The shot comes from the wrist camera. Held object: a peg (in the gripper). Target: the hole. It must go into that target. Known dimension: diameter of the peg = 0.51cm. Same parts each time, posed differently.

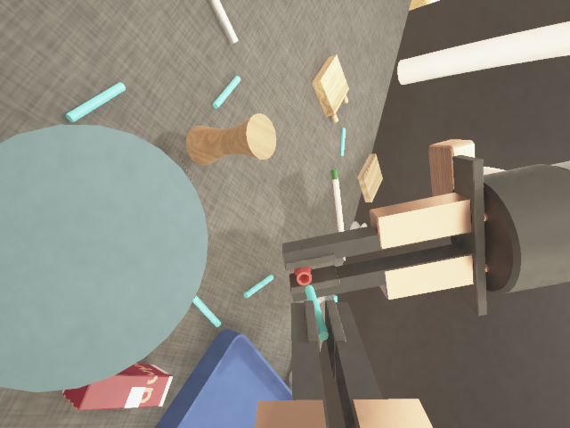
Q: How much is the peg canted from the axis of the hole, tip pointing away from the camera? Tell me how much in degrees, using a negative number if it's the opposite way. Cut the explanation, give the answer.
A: -5
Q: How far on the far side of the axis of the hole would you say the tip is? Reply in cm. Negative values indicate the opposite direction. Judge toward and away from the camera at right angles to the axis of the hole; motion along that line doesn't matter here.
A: 0.15
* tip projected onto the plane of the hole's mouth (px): (307, 280)

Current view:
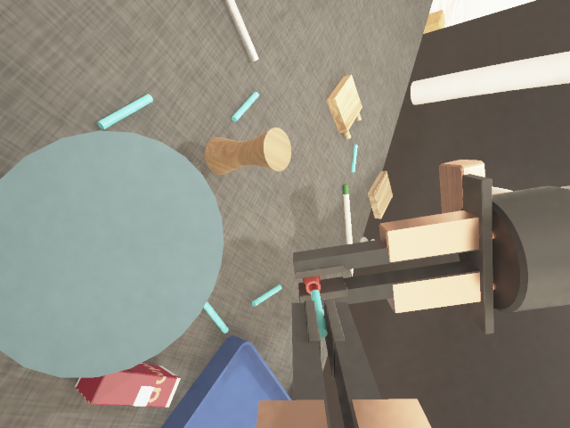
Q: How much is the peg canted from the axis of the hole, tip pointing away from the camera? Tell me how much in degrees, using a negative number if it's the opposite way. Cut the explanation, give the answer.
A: 0
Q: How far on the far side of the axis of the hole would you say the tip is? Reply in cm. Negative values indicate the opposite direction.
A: -0.31
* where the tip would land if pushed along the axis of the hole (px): (313, 283)

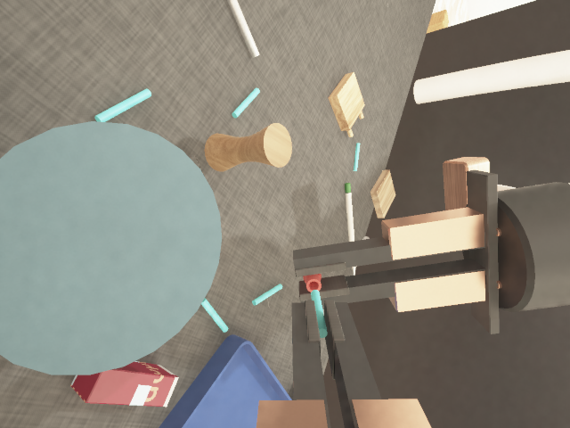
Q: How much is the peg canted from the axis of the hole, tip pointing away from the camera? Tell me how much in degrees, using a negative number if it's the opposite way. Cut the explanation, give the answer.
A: 0
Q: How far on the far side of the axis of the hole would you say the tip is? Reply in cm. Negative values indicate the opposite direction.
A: 0.00
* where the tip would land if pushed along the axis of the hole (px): (313, 285)

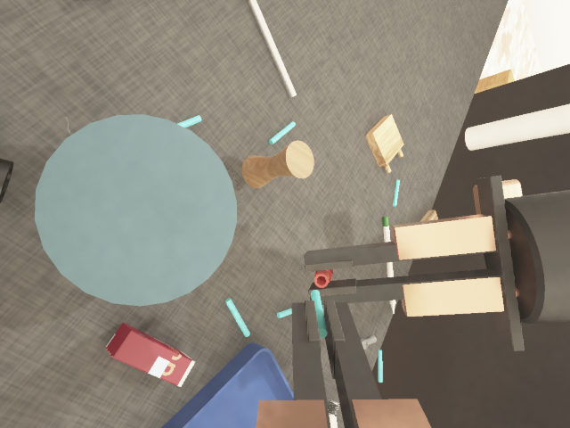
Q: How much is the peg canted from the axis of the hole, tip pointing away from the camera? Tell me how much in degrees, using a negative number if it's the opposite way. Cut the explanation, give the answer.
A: -7
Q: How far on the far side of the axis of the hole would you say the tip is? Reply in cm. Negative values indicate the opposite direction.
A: 0.23
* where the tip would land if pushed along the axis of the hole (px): (318, 283)

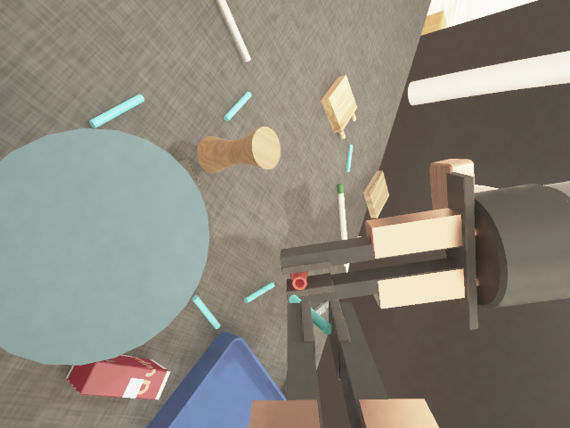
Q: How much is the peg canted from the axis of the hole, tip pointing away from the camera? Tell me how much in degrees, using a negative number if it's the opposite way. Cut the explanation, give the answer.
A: 4
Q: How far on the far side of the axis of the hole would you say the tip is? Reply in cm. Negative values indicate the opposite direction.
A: -0.03
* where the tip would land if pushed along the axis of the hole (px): (292, 283)

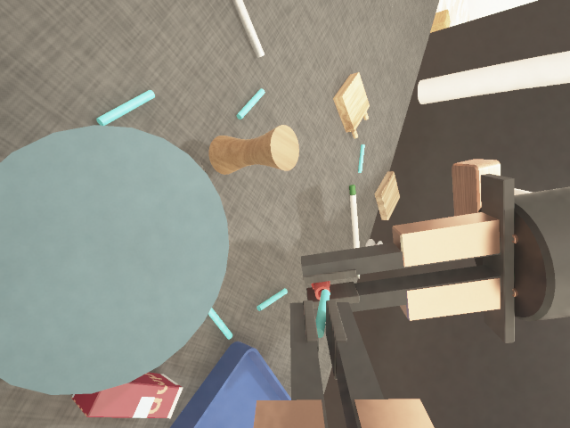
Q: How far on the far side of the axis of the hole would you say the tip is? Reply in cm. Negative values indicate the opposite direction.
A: -0.17
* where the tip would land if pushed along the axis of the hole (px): (324, 290)

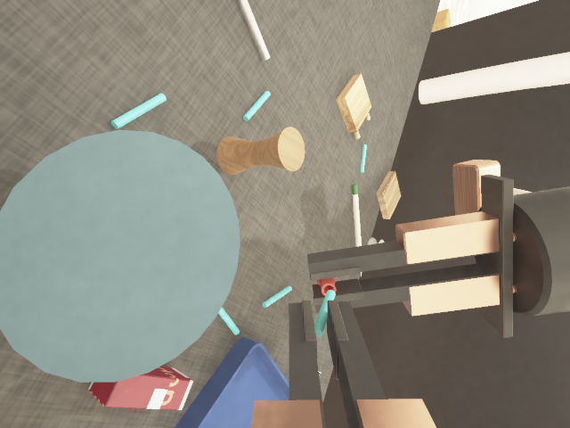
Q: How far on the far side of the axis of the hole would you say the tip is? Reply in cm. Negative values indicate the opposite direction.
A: -0.33
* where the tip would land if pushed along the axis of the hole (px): (328, 285)

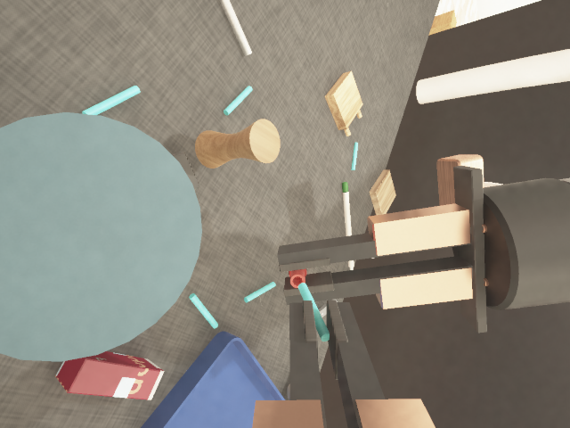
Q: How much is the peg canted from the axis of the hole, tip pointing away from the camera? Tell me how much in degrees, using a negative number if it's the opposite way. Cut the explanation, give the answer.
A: -14
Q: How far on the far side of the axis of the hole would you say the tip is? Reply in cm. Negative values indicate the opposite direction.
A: -0.22
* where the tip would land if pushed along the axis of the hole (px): (301, 278)
